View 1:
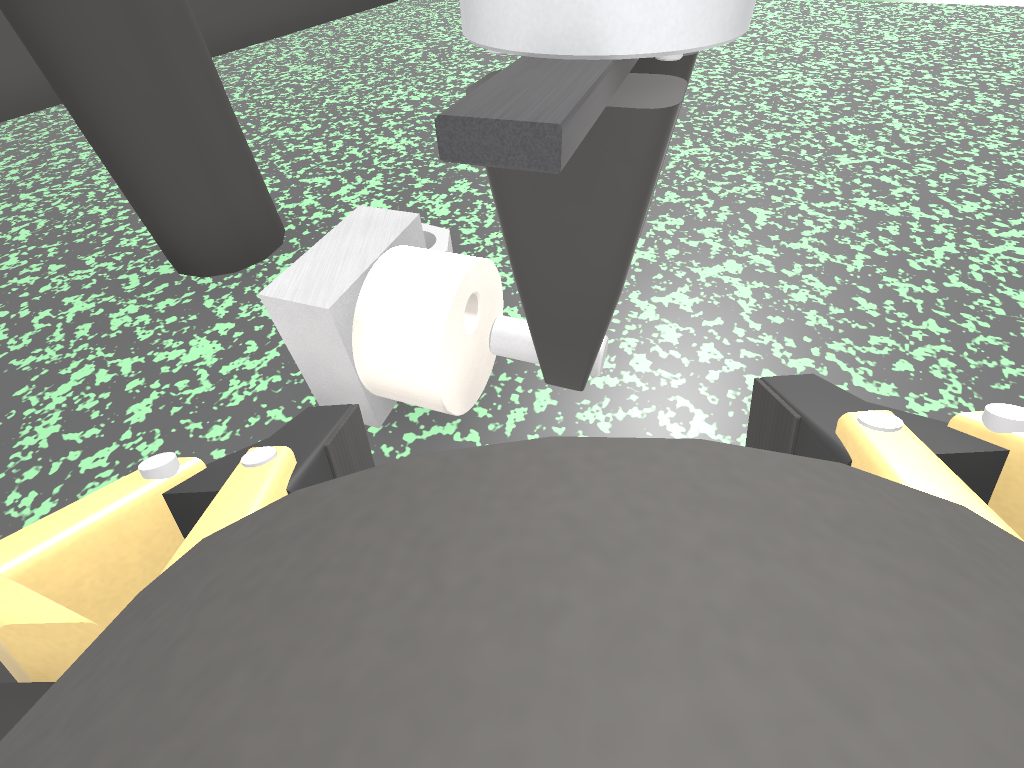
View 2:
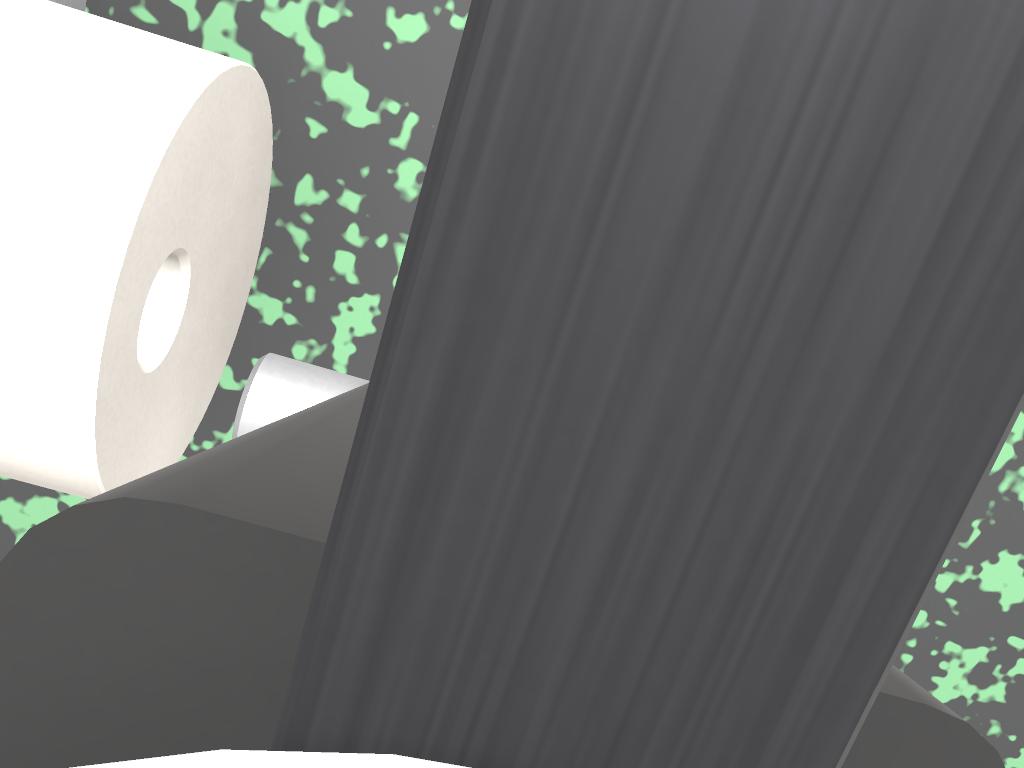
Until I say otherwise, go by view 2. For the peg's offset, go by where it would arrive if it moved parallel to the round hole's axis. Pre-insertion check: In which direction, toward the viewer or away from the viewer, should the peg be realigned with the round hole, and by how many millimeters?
Toward the viewer, 3.4 mm
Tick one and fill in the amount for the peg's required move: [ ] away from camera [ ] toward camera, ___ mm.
Toward camera, 3.4 mm
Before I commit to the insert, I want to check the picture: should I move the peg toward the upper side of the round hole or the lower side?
Move it toward the upper side in the picture.
